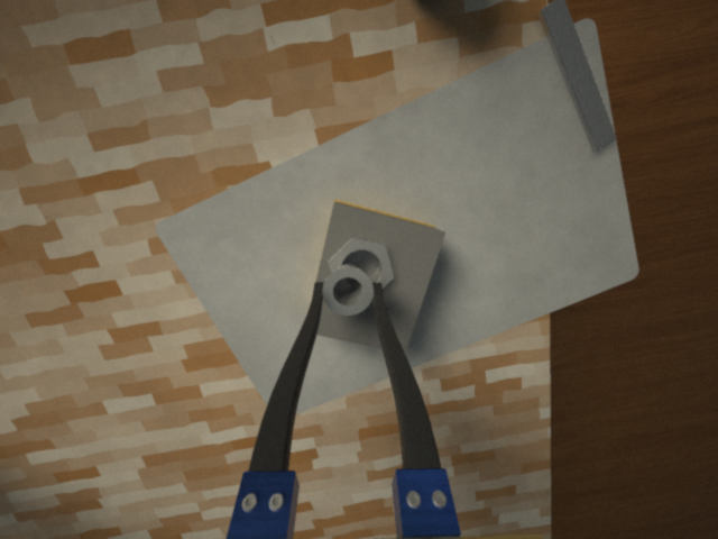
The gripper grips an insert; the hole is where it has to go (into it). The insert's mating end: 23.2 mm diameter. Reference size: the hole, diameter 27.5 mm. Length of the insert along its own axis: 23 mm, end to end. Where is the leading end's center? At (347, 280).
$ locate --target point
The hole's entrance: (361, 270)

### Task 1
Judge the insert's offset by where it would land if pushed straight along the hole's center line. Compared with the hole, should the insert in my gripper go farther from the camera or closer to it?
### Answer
It should go closer to the camera.
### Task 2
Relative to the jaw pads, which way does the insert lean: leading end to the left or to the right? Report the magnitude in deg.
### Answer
1° left
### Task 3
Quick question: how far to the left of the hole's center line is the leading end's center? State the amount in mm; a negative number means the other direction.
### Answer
+10.0
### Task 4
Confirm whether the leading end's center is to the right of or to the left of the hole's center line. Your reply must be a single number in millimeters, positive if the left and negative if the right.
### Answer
+10.0
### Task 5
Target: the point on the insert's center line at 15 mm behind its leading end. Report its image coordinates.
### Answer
(348, 287)
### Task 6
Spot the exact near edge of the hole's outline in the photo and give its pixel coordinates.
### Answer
(360, 250)
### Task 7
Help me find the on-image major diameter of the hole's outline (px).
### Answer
40
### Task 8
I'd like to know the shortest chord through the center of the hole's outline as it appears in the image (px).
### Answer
38
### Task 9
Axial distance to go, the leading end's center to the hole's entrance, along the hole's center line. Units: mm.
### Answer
Unclear from this far: roughly 0 to 5 mm. A closer look would help.
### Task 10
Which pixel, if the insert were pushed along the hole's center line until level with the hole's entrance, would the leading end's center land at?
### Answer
(347, 279)
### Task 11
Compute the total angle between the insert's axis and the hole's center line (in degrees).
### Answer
1
